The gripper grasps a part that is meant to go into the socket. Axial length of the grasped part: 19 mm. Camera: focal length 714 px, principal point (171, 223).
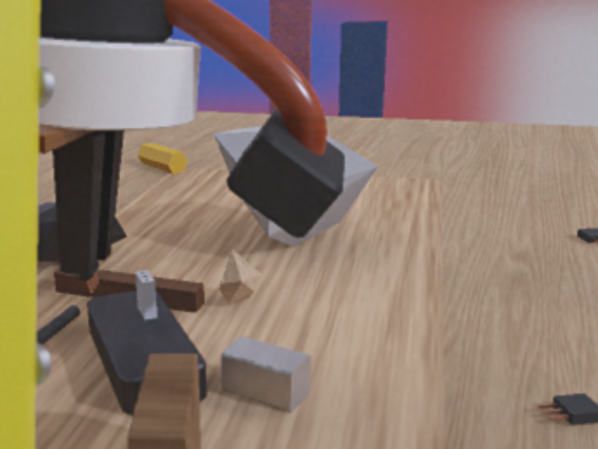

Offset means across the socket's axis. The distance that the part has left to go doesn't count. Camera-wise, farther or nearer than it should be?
Nearer
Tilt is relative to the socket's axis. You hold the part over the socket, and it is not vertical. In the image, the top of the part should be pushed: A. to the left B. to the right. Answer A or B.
B
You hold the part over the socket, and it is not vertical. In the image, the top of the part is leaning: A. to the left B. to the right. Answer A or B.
A
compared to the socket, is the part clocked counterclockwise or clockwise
clockwise
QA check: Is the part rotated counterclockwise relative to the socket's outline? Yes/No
No
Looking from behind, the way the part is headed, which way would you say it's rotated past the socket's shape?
Clockwise.
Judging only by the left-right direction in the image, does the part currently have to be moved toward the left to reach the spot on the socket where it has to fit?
No
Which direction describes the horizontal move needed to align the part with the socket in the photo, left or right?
Right
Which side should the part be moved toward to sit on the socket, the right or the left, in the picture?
right
